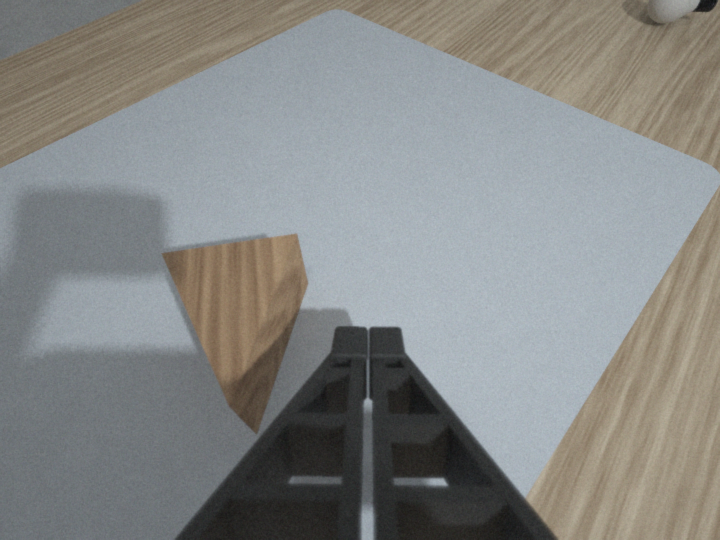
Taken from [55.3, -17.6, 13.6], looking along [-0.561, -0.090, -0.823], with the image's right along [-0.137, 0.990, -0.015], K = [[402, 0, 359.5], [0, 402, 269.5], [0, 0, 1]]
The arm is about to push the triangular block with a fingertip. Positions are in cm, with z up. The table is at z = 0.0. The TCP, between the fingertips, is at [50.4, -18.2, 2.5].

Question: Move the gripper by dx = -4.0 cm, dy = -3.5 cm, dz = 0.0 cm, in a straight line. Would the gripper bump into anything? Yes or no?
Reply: Yes

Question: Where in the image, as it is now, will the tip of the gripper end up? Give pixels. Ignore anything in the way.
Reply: [284, 233]

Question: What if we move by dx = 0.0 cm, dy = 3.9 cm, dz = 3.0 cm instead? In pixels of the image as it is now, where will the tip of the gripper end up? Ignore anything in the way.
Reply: [536, 313]

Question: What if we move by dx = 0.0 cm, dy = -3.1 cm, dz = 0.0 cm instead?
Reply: [267, 334]
